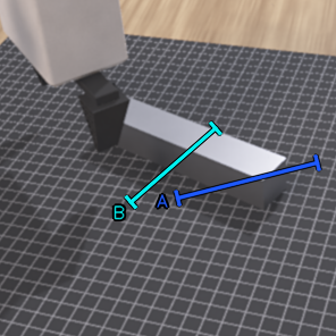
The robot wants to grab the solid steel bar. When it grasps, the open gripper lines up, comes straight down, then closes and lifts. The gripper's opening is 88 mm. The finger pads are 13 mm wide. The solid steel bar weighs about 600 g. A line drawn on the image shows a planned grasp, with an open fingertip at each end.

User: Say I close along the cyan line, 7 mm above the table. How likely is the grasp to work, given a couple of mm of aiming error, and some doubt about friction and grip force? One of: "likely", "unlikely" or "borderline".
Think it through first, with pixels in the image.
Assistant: Open fingertips: (130, 202) and (215, 128)
Way in: clear.
The fingers overlap it by 16 mm from their tips.
Width at the pads: 24 mm
Once gripped, the pads press on it head-on.
Weight: about 600 g
Center of mass: (187, 147), 1 mm horizontally from the middle of where it's gripped
The pads can hold that.
Answer: likely
